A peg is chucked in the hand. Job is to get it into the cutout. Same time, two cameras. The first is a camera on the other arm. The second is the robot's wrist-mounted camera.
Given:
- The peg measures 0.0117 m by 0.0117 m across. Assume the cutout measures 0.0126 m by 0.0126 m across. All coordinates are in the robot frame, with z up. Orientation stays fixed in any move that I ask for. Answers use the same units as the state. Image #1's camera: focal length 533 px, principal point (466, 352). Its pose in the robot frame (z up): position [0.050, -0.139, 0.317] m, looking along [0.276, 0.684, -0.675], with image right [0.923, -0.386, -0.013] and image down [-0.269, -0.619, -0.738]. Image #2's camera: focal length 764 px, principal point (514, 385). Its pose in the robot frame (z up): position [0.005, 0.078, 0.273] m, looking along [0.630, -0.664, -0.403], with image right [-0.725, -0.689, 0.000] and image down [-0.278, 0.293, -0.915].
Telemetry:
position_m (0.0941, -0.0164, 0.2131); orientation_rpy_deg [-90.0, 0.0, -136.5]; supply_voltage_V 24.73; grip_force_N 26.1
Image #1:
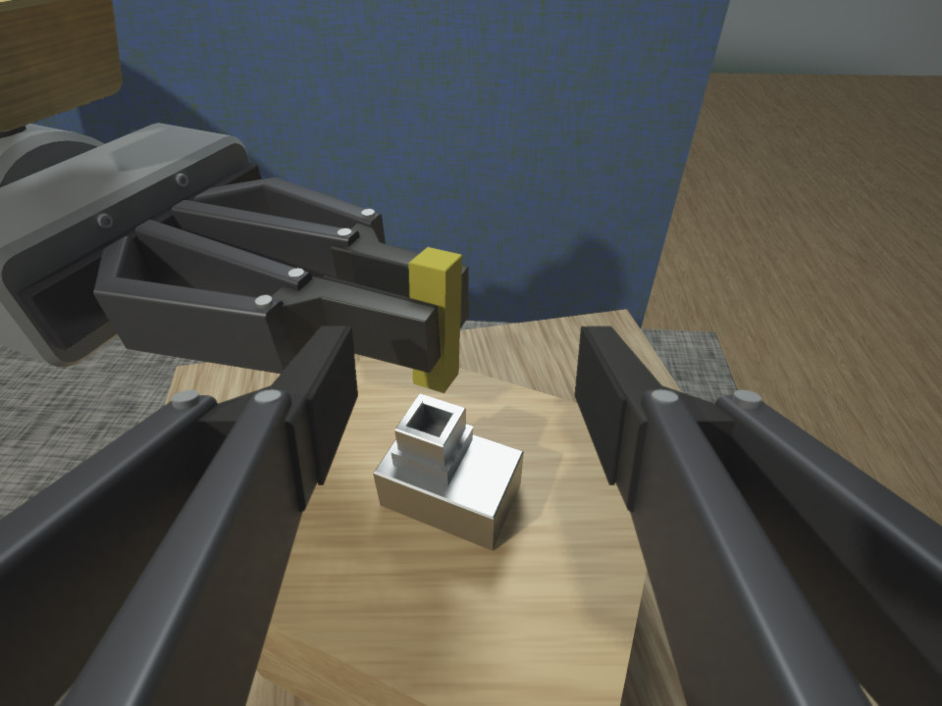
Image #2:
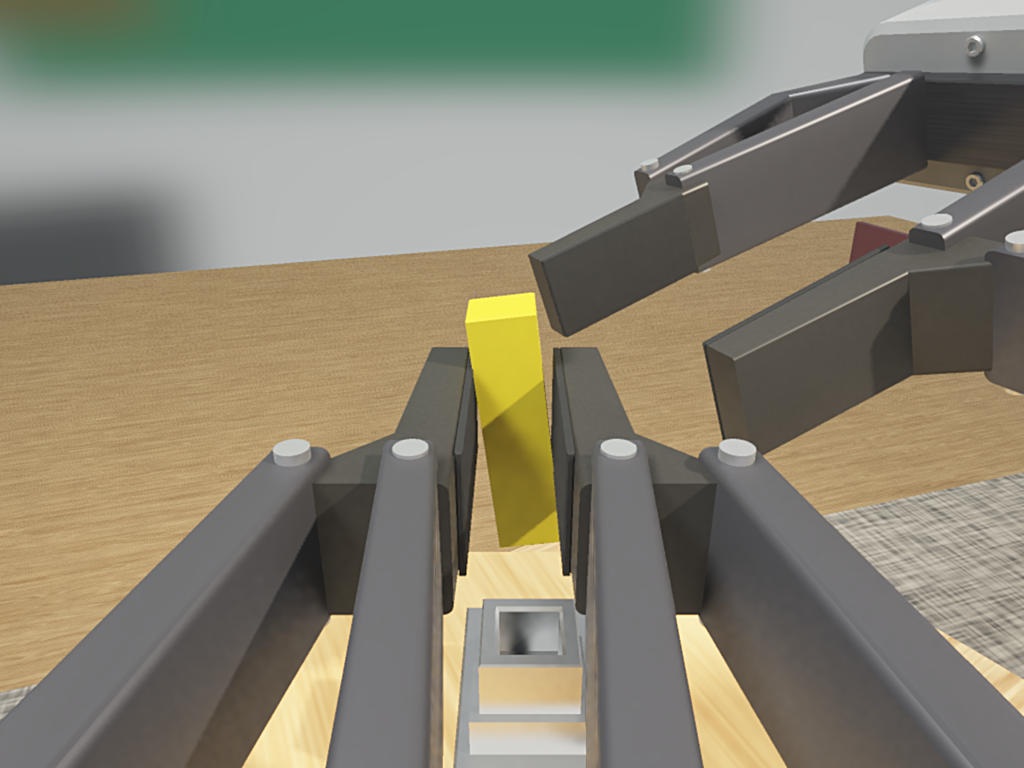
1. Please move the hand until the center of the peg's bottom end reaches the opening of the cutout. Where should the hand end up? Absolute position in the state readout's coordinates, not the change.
(0.0917, -0.0138, 0.1910)
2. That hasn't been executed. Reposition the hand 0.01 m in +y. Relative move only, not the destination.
(0.0000, 0.0100, 0.0000)
